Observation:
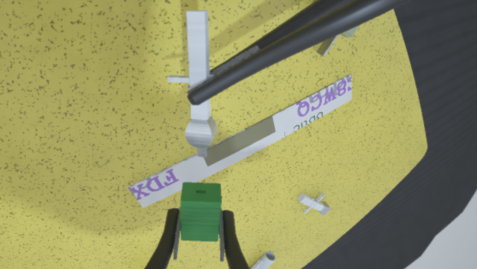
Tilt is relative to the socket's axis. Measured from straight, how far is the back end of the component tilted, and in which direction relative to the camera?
3°, toward the camera
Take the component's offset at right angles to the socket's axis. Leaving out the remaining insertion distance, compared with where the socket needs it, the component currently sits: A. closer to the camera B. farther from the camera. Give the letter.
B
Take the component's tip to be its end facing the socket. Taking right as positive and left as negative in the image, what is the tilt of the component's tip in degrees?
3°
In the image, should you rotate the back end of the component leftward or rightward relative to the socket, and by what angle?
Rightward, 3°
